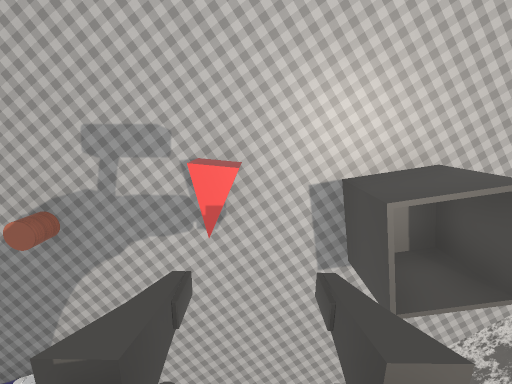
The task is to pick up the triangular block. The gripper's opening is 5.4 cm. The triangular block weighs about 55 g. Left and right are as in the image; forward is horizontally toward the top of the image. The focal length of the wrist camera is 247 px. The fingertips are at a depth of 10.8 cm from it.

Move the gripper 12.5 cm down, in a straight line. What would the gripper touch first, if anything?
The triangular block

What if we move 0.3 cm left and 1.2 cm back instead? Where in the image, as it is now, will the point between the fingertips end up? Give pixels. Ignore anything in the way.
(246, 306)

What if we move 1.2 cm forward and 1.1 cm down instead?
(254, 246)
